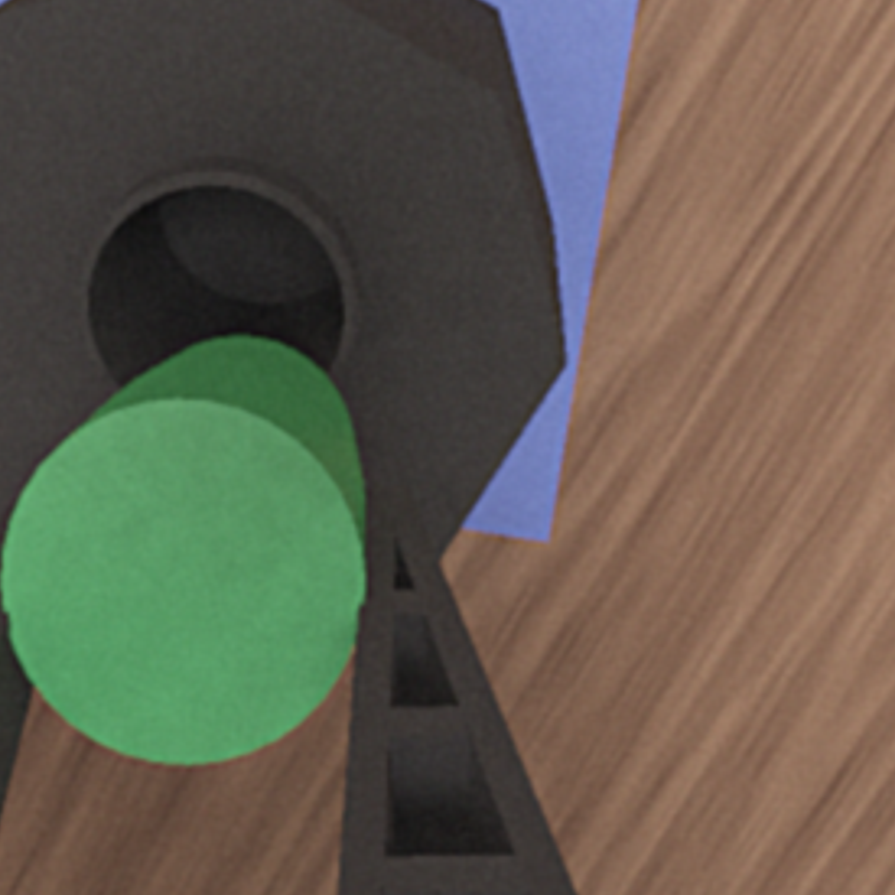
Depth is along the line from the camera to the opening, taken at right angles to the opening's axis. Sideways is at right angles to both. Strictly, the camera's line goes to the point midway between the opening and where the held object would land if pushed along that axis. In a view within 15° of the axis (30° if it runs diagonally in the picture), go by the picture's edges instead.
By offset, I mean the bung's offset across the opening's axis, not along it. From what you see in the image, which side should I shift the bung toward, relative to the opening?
The left
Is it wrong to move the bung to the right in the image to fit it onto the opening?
Yes
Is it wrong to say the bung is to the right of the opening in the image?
No
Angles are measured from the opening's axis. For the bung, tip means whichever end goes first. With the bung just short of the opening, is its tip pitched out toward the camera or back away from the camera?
Back away from the camera
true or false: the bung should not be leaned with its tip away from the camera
true
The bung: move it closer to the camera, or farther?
Closer
